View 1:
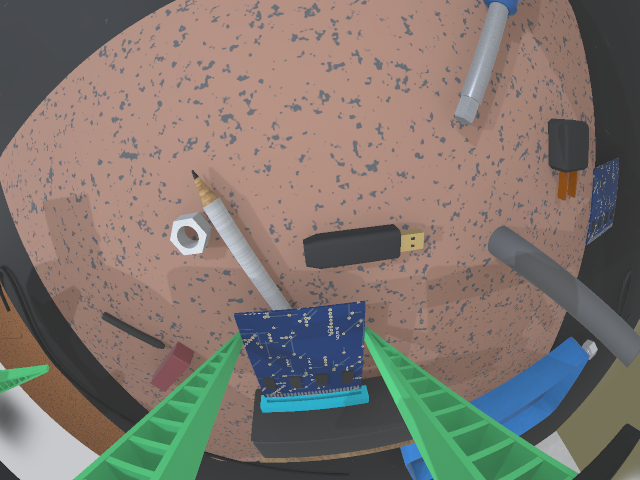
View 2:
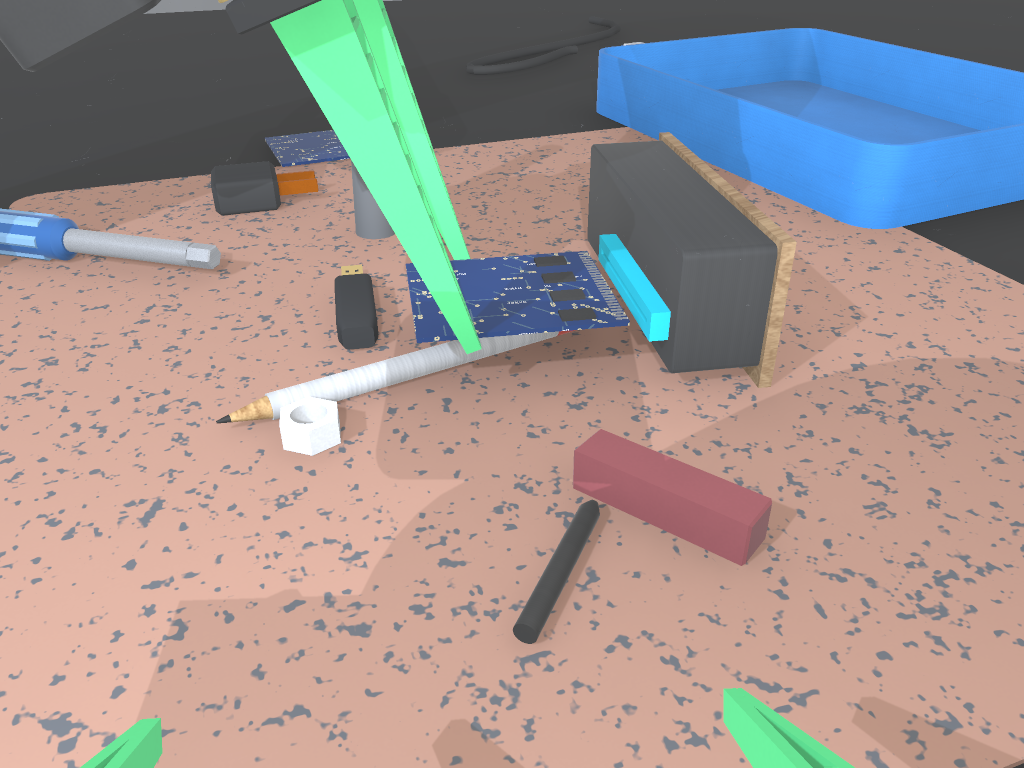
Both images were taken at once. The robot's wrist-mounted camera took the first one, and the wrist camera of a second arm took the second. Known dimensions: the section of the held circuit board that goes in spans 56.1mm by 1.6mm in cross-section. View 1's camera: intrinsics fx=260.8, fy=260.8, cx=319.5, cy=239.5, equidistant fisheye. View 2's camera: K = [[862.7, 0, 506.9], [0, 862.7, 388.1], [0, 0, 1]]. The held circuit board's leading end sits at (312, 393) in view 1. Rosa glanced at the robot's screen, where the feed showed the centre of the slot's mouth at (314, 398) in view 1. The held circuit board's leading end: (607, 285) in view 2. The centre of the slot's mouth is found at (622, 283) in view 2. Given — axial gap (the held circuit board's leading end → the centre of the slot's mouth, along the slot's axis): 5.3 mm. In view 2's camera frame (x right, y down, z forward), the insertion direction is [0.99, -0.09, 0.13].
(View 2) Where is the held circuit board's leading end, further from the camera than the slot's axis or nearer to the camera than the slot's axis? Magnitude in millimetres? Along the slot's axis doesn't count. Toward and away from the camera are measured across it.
Nearer, 0.1 mm
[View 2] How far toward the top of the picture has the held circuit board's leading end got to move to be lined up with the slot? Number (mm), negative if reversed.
0.1
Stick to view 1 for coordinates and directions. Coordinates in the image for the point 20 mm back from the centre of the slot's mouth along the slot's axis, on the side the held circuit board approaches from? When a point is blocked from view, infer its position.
(310, 379)
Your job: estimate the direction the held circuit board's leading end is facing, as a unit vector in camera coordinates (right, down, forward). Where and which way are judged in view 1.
[0.07, 0.91, 0.41]
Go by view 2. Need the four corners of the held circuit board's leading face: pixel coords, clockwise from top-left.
(588, 251), (629, 319), (629, 324), (587, 255)
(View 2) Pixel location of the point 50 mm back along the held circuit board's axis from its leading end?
(458, 296)
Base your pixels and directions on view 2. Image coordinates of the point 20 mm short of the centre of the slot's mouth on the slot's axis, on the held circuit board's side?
(563, 288)
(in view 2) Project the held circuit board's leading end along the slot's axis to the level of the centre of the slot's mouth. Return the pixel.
(622, 283)
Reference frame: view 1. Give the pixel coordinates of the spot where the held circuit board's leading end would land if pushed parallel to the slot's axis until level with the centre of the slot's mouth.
(313, 398)
